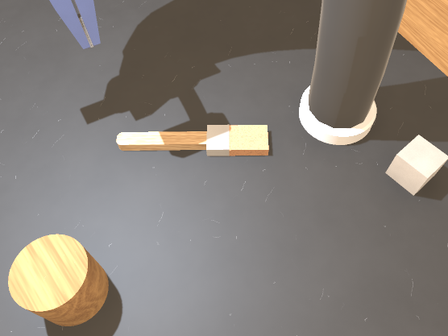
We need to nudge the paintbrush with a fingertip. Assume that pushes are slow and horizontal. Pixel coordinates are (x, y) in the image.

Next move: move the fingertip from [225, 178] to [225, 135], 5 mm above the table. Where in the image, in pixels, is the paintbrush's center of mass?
[203, 140]

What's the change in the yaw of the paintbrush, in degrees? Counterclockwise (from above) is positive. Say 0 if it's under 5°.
22
